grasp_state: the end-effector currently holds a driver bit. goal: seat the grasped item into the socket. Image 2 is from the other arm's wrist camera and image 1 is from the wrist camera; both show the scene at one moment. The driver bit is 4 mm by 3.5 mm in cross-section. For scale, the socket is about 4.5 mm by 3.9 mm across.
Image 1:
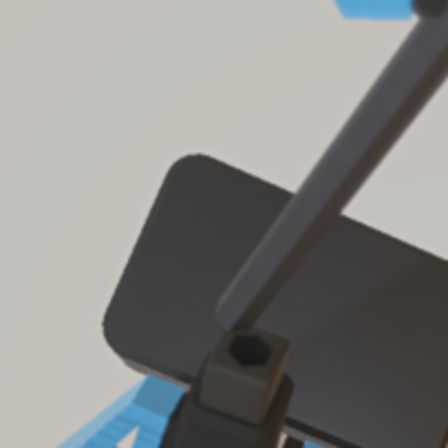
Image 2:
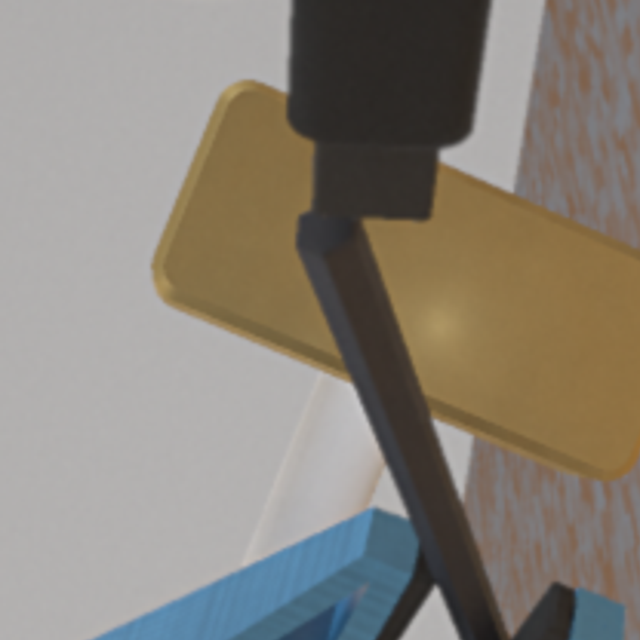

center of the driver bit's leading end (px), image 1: (233, 315)
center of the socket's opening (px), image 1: (249, 350)
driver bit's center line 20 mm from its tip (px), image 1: (313, 208)
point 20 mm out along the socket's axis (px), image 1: (285, 193)
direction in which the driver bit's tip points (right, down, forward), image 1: [-0.46, 0.34, 0.82]
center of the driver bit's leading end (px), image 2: (326, 226)
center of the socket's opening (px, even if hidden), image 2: (371, 178)
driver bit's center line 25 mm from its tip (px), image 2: (408, 440)
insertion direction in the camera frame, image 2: [0.06, -0.57, -0.82]
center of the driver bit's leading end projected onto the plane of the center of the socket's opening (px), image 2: (328, 183)
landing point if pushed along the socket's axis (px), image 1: (228, 338)
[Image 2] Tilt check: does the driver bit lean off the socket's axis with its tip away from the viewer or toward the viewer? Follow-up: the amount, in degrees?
11° toward
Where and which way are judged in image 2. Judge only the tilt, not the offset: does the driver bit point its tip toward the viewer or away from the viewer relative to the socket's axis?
toward
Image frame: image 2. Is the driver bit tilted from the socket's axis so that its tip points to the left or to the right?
left
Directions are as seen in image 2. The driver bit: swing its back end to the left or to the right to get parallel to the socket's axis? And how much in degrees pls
15° left
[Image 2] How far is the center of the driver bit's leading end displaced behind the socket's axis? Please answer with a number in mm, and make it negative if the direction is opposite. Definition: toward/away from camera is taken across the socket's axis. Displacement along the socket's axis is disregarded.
-0.6
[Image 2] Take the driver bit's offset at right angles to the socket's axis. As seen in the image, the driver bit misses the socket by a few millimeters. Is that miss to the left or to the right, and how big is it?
To the left, 2.3 mm
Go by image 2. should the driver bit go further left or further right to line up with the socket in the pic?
further right
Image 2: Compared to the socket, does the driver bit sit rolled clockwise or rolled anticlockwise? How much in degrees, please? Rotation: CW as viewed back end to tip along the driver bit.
5° anticlockwise
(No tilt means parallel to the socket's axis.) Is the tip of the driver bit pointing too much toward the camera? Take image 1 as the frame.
No
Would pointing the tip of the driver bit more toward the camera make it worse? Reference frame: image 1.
No
